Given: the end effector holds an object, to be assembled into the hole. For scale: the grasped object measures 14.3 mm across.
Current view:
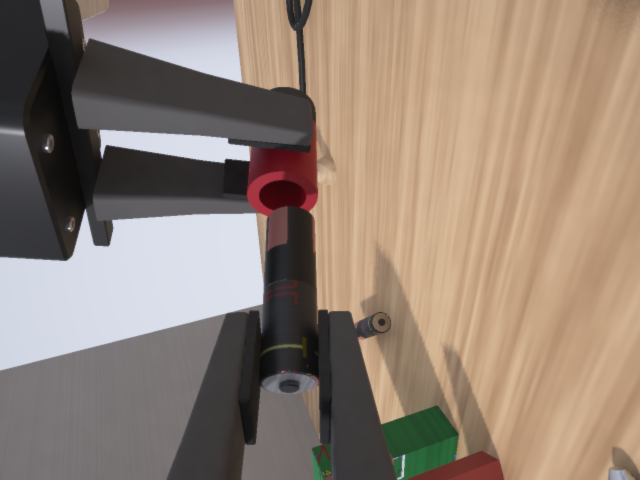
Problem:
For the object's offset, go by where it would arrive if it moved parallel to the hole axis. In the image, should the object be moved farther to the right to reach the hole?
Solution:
No
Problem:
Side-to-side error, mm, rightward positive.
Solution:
2.7 mm
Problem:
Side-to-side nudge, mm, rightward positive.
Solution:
-2.7 mm
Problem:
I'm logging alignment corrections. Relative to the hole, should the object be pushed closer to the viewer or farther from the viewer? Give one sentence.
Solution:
It should be pushed farther from the viewer.
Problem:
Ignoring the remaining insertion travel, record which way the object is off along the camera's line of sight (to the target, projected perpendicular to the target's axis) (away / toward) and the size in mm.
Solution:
Toward, 4.0 mm
